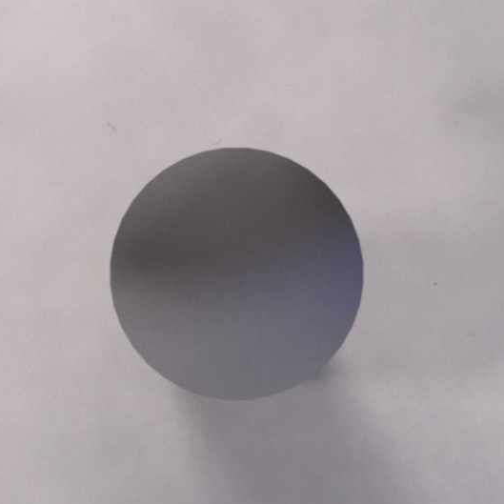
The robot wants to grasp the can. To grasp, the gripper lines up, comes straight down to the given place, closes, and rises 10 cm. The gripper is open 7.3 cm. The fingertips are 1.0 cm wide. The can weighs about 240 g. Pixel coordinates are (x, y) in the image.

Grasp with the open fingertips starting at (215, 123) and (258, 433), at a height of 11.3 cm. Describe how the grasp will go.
It's held firmly, and lifts cleanly.
